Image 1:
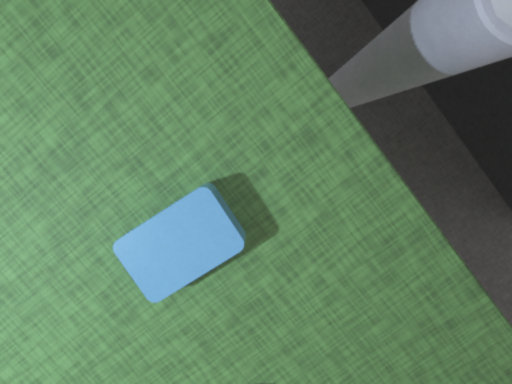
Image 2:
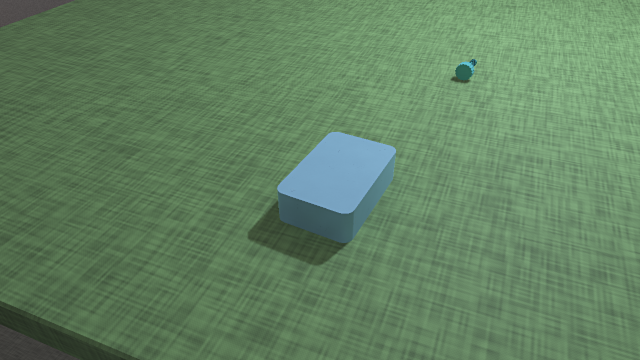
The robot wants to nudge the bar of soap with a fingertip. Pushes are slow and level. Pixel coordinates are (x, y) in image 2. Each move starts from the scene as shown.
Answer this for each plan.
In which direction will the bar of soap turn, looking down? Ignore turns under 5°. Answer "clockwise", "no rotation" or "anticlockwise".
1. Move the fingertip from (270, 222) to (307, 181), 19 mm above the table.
clockwise
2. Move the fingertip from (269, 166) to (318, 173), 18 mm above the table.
no rotation
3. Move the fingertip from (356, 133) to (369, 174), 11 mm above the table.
clockwise
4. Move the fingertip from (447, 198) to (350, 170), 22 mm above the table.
anticlockwise
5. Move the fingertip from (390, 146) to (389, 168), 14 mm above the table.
clockwise
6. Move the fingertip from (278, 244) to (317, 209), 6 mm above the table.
no rotation
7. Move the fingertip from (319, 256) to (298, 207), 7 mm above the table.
clockwise
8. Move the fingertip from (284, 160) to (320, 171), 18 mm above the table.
no rotation
